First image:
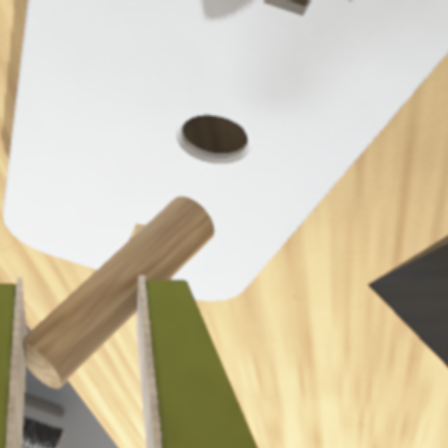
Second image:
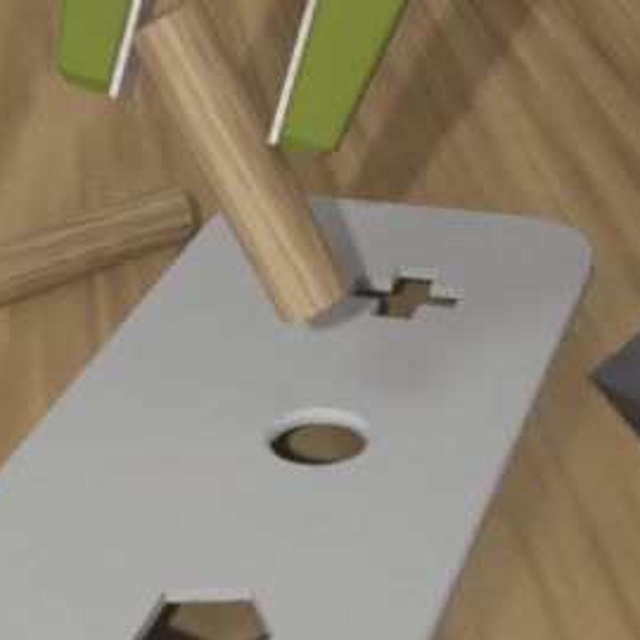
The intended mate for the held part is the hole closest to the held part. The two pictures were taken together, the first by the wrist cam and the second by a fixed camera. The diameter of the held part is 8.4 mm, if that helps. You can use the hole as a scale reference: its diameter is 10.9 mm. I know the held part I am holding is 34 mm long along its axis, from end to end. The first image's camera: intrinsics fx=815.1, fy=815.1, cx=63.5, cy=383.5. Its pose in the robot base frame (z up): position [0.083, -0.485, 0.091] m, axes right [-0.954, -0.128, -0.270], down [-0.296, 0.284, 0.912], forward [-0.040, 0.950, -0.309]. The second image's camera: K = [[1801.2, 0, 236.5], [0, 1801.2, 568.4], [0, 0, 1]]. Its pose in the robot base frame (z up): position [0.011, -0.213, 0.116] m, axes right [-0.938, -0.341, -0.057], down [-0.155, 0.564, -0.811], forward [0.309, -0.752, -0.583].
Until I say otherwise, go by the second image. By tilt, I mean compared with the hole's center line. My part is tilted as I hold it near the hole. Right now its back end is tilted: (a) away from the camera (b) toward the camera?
a
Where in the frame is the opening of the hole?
[318, 436]
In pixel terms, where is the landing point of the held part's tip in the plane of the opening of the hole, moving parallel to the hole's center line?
[320, 428]
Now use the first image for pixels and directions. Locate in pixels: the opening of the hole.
[213, 140]
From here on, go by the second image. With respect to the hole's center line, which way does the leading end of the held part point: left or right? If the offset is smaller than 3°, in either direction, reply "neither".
Right
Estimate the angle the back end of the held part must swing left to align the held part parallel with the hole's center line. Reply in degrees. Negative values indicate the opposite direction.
-25
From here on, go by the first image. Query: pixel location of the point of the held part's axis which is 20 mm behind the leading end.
[105, 301]
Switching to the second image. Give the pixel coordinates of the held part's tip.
[315, 303]
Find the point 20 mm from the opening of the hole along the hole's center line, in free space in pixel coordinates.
[312, 274]
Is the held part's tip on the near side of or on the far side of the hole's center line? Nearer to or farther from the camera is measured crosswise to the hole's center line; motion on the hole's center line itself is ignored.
Far side
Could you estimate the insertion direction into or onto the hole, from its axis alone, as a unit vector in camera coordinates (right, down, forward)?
[0.06, 0.81, 0.58]
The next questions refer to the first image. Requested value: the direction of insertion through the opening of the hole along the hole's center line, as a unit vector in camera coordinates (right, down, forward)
[0.27, -0.91, 0.31]
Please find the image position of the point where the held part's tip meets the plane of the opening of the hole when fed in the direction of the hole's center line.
[214, 134]
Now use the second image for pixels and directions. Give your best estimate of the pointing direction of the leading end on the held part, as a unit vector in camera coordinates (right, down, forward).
[0.47, 0.81, 0.34]
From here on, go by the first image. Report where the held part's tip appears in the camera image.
[192, 219]
